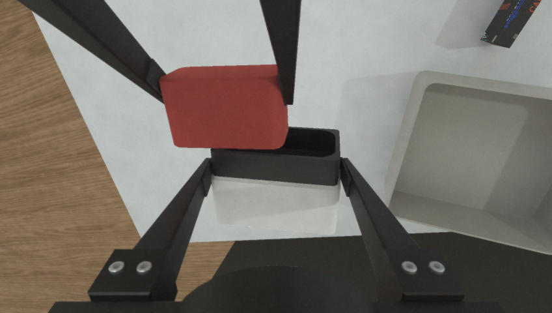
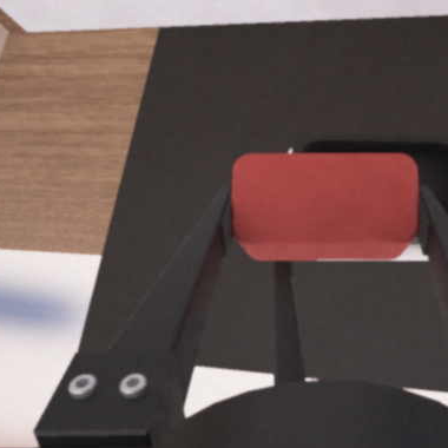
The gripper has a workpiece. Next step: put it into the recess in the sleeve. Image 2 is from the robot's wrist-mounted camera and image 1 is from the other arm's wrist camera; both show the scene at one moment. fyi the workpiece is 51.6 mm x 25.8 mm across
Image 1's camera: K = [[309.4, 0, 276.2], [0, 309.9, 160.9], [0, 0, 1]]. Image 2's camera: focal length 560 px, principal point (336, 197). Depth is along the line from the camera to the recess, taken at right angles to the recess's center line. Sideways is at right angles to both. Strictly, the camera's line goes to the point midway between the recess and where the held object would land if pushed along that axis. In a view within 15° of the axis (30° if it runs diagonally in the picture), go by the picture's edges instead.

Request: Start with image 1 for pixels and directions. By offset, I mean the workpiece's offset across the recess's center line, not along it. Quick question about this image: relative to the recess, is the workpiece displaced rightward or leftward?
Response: It's displaced leftward.
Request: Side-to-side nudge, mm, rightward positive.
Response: 22.7 mm
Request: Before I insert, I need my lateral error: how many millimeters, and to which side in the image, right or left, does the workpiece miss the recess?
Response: 22.7 mm, left
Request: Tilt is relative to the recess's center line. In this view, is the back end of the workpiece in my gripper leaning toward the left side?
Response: Yes
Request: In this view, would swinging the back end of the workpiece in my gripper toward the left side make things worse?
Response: Yes
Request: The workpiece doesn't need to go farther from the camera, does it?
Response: Yes, it does.
